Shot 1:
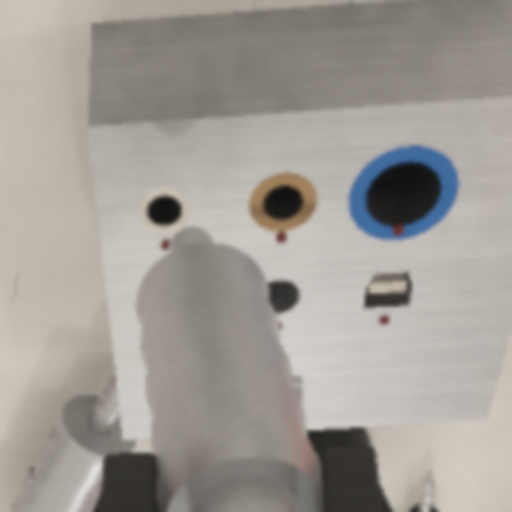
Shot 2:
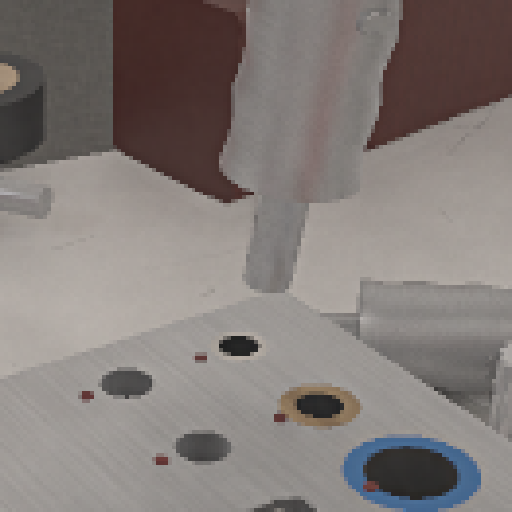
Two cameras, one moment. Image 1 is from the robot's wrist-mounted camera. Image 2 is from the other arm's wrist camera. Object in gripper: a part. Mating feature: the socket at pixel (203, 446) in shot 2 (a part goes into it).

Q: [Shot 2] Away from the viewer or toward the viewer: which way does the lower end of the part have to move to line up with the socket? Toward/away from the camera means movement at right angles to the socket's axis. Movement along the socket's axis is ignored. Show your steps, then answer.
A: Shot 2: tip at (266, 282), socket at (203, 446)
Shot 1: tip at (191, 245), socket at (278, 297)
Let g be the gap along the axis, d the offset away from shot 2's camera, and s the offset to the right in shot 2
s ≈ 7.4 mm
In shot 2 it looks 23.5 mm out along the axis: 0.83 g + 0.55 d - 0.01 s = 23.5
In shot 1 it looks -10.4 mm out along the axis: 0.64 g - 0.55 d - 0.54 s = -10.4
Solving: g = 11.7 mm, d = 25.2 mm
So: toward
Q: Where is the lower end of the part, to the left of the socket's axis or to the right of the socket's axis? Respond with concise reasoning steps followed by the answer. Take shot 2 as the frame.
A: Tip at (266, 282), socket at (203, 446)
Gap along the axis ≈ 11.7 mm
Pushed straight in, it lands at (261, 355)
Its miss has a component of 52.4 px to the right
Scale that way ≈ 7.12 px/mm
Offset = 52.4 / 7.12 = 7.4 mm
So: right
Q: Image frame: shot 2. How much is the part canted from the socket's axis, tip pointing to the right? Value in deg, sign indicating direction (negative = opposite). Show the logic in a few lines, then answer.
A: Tip at (266, 282)
30 mm back along its center line: (311, 74)
If it were straight, that would be at (281, 73)
The difference has a component of 29.7 px to the right
At about 7.78 px/mm, that's 29.7 / 7.78 = 3.8 mm
Its tail end leans asin(3.8 / 30) = 7° that way, so its tip points to the left
So: -7
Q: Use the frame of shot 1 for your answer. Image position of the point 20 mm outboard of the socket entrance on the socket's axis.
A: (290, 373)
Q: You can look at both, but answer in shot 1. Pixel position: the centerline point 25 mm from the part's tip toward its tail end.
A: (208, 335)
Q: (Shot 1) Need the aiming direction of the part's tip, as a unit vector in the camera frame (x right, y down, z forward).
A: [-0.05, -0.68, 0.73]
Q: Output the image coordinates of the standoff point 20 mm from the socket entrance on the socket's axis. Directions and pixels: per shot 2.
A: (209, 315)
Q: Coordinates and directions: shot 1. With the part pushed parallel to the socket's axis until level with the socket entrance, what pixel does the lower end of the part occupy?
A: (187, 202)
